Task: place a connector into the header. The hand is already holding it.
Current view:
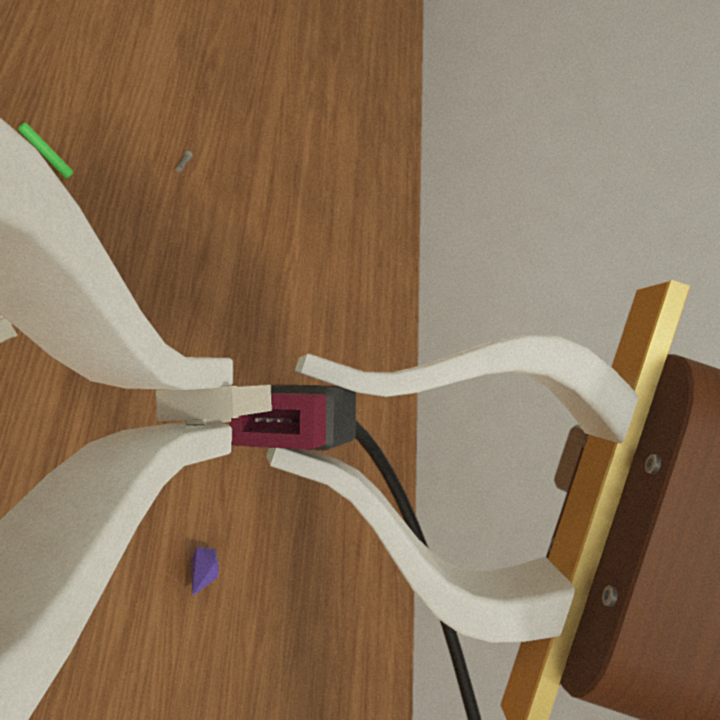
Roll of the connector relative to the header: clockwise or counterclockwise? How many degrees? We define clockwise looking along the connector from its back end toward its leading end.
4.1 deg counterclockwise

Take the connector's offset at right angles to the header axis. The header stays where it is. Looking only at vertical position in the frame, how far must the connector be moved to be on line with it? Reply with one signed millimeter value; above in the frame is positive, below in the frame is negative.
-6.0 mm

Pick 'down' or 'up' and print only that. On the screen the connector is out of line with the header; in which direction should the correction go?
down

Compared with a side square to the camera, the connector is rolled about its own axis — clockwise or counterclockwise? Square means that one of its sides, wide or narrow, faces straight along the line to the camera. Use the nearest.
clockwise

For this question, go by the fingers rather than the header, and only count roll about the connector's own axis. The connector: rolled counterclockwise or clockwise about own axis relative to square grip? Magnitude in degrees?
4.3 deg counterclockwise

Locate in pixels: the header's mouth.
(270, 421)

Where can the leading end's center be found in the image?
(240, 399)

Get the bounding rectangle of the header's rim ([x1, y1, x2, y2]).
[241, 407, 300, 434]

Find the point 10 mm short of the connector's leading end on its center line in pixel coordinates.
(217, 401)

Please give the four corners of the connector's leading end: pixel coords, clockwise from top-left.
(209, 388), (270, 385), (272, 410), (210, 413)

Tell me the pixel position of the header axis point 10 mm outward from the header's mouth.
(252, 424)

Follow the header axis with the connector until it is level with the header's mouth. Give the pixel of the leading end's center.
(270, 396)

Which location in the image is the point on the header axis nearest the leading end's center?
(240, 426)
